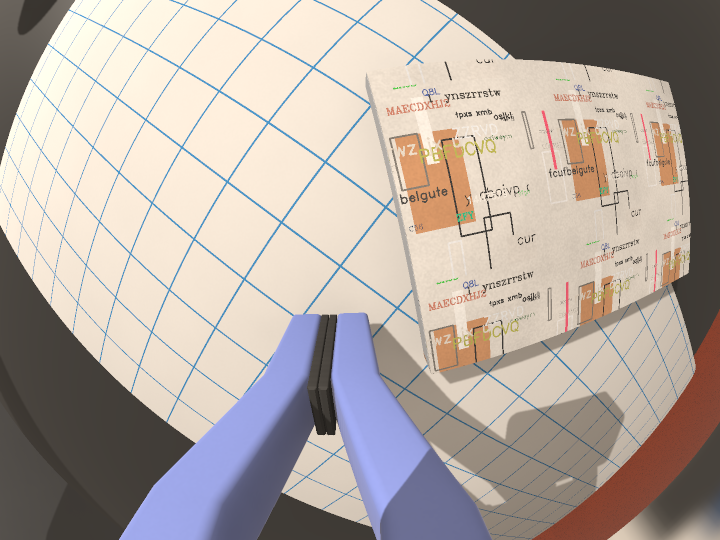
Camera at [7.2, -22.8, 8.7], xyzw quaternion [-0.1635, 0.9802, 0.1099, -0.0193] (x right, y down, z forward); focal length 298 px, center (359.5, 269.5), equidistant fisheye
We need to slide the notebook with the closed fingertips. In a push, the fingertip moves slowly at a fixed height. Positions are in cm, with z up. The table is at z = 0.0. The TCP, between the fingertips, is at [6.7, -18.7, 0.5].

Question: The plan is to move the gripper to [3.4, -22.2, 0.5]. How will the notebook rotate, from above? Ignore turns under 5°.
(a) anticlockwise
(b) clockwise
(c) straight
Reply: c

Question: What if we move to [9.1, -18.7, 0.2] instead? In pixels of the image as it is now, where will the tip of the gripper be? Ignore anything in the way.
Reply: [262, 309]
